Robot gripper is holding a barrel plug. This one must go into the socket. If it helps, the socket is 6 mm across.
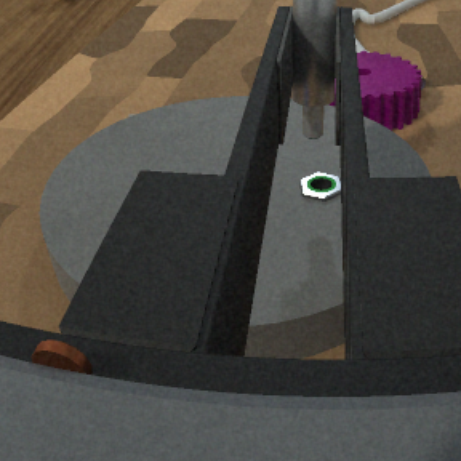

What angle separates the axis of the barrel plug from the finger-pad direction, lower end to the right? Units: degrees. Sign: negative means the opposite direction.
-1
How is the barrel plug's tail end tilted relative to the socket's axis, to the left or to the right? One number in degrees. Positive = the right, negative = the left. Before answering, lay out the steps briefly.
Lower end at (313, 136)
30 mm back along its center line: (314, 27)
If it were straight, that would be at (312, 29)
The difference has a component of 1.8 px to the right
At about 4.06 px/mm, that's 1.8 / 4.06 = 0.4 mm
Its tail end leans asin(0.4 / 30) = 1° that way, so its lower end points to the left
Answer: +1
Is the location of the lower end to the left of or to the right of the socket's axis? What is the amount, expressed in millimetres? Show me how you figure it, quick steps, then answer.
Lower end at (313, 136), socket at (321, 184)
Gap along the axis ≈ 14.4 mm
Pushed straight in, it lands at (313, 181)
Its miss has a component of 7.9 px to the left
Scale that way ≈ 3.65 px/mm
Offset = 7.9 / 3.65 = 2.2 mm
Answer: 2.2 mm left
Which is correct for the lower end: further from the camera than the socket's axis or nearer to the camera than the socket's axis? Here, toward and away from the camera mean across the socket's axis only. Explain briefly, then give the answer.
Lower end at (313, 136), socket at (321, 184)
Gap along the axis ≈ 14.4 mm
Pushed straight in, it lands at (313, 181)
Its miss has a component of 3.0 px further from the camera
Scale that way ≈ 2.02 px/mm
Offset = 3.0 / 2.02 = 1.5 mm
Answer: Further
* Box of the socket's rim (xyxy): [310, 178, 332, 190]
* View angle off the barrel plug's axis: 63°
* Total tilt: 3°
